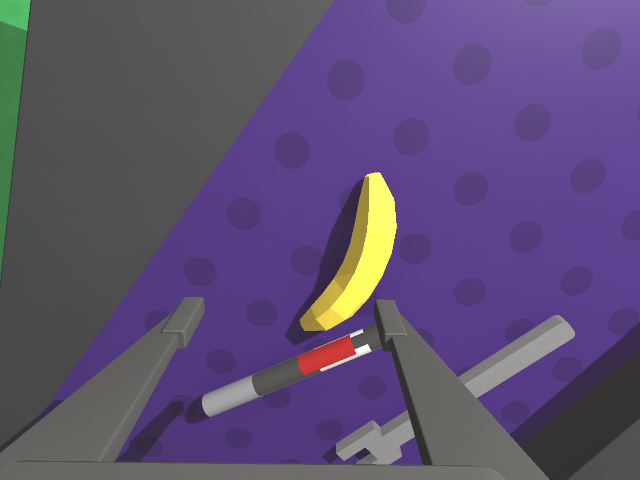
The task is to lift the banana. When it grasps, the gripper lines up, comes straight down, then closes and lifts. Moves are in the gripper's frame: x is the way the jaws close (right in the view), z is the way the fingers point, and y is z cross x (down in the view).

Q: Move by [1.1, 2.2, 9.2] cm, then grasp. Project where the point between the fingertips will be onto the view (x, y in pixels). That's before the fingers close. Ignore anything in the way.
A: [317, 267]

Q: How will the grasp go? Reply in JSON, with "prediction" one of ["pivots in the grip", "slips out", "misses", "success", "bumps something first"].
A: {"prediction": "bumps something first"}

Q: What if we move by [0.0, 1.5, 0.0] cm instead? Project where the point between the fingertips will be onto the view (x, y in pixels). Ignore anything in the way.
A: [289, 339]

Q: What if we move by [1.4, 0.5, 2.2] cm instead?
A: [323, 292]

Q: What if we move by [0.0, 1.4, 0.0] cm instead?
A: [289, 337]

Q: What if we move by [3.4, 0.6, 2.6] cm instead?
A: [366, 292]
